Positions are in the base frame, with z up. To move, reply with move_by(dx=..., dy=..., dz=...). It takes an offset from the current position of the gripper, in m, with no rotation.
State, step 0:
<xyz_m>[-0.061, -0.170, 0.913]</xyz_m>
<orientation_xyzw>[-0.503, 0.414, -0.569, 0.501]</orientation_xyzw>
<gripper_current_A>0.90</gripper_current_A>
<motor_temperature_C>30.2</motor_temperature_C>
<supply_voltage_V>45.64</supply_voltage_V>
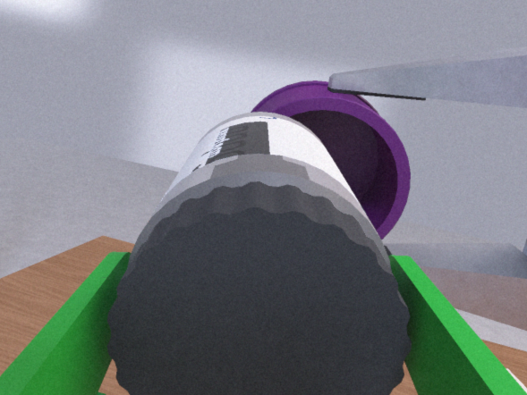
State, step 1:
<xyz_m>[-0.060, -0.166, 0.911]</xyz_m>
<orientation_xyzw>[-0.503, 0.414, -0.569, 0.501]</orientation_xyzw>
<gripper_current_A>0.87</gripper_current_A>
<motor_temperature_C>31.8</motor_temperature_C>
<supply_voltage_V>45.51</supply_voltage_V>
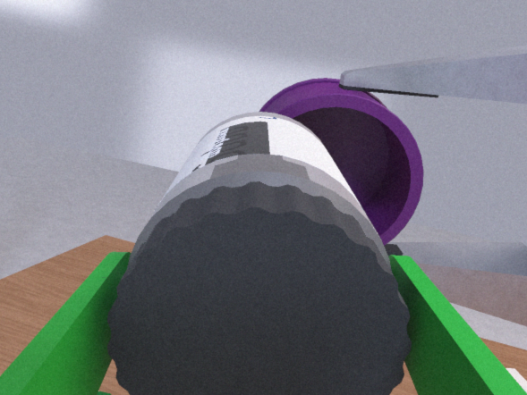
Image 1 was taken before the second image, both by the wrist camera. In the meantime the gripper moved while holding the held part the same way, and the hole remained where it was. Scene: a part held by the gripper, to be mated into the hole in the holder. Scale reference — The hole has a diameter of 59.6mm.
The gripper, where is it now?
[-0.060, -0.166, 0.911]

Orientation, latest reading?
[-0.503, 0.414, -0.569, 0.501]

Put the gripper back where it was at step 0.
move_by(dx=-0.001, dy=-0.004, dz=0.002)
